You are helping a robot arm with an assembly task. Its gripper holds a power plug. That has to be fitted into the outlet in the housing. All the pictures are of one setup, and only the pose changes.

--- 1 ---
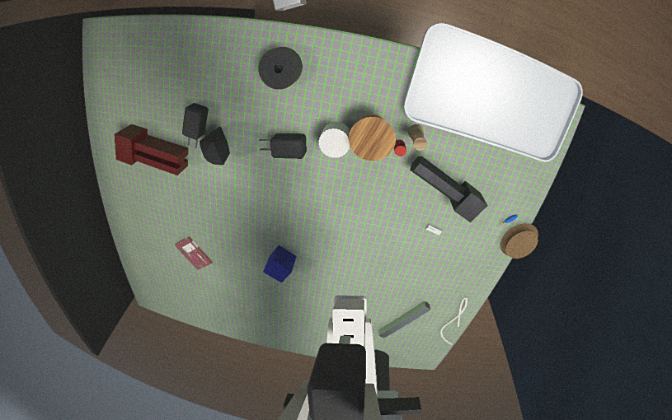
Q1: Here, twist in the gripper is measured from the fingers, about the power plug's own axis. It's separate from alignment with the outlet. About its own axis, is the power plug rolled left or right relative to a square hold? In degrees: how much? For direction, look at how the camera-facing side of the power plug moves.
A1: 0°

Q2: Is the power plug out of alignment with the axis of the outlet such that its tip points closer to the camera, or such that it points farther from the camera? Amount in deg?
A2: 0°

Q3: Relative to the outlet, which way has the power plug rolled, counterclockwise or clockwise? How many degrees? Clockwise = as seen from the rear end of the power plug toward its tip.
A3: 0°

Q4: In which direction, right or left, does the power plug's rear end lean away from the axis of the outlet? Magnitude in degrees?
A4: 0°

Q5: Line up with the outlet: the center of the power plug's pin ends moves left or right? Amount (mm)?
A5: 0.0 mm
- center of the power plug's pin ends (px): [345, 345]

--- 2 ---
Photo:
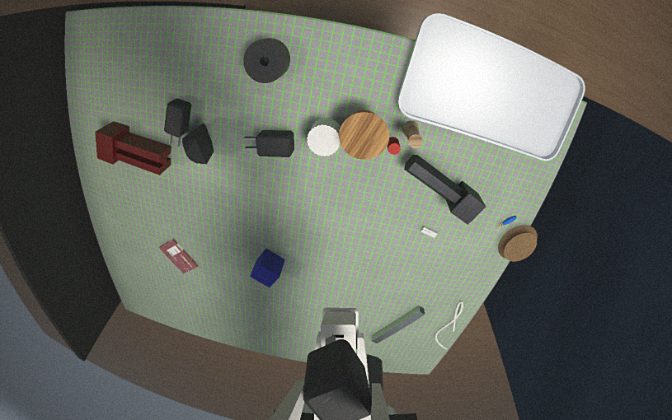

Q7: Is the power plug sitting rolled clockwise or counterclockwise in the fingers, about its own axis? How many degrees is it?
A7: counterclockwise, 27°

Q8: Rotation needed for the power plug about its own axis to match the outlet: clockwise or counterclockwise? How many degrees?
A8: clockwise, 27°

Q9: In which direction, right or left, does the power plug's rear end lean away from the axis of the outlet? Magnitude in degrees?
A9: right, 6°

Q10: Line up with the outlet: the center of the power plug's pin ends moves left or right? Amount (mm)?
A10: right, 1.7 mm
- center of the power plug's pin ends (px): [335, 345]

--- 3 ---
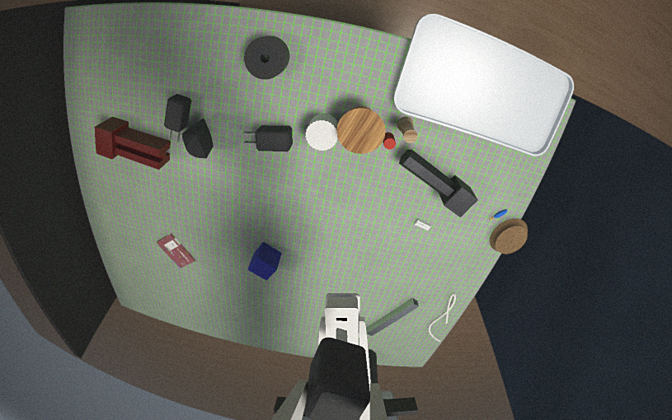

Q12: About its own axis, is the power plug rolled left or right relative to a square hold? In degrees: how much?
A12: right, 22°

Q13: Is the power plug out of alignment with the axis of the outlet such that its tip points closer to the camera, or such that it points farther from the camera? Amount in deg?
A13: closer, 7°

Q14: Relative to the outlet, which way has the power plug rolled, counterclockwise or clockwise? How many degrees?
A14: clockwise, 21°

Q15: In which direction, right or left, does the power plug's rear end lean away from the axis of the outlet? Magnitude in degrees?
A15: right, 2°

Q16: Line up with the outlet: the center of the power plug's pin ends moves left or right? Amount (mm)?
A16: right, 1.9 mm
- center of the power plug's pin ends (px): [338, 337]

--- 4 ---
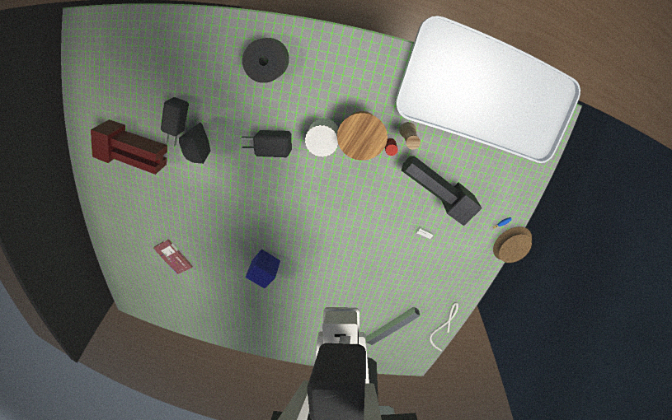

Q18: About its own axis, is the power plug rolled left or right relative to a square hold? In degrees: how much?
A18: 0°

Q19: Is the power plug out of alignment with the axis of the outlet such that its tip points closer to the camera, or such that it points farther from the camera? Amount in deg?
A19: closer, 1°

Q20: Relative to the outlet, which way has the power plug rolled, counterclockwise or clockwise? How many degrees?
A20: 0°

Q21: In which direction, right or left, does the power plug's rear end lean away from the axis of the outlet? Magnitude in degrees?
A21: left, 3°

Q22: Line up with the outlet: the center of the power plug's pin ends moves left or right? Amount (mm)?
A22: left, 3.3 mm
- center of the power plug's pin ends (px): [345, 345]
